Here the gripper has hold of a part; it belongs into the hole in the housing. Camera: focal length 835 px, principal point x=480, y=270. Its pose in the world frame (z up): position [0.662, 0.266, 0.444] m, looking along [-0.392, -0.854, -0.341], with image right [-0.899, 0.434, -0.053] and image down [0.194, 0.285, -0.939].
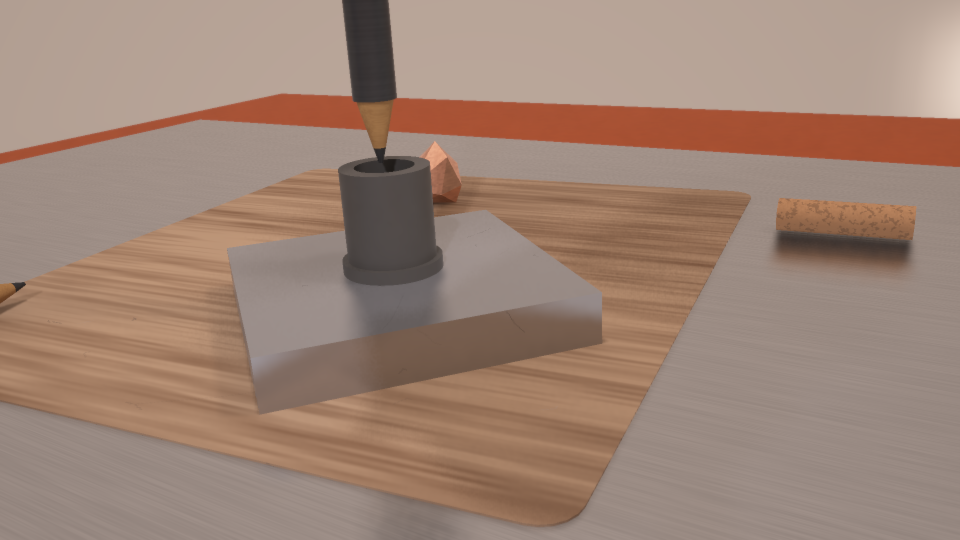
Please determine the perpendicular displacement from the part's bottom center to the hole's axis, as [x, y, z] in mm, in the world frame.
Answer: [-1.2, -0.6, 0.0]
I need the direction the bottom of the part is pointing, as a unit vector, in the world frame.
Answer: [0.00, 0.00, -1.00]
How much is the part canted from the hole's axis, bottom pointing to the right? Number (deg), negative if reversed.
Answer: 0
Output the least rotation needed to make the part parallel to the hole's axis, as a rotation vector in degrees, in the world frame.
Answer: [0, 0, 0]
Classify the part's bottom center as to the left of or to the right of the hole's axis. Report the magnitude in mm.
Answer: left, 1 mm
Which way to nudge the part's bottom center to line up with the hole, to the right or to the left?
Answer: right
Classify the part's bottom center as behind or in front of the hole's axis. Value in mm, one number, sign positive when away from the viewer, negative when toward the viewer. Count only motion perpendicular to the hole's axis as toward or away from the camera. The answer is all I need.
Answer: -1
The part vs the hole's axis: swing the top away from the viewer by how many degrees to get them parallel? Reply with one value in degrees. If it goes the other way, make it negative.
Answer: 0
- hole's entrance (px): x=384, y=165
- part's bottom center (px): x=381, y=162
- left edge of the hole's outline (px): x=353, y=168
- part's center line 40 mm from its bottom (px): x=368, y=37
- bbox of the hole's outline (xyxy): [353, 159, 414, 173]
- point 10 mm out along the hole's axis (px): x=381, y=136
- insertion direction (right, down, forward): [0.05, 0.94, 0.34]
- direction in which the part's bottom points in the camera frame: [0.06, 0.94, 0.34]
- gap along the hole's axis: 1 mm
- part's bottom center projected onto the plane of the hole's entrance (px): x=381, y=166
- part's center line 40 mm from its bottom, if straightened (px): x=369, y=37
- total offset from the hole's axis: 1 mm
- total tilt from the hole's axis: 0°
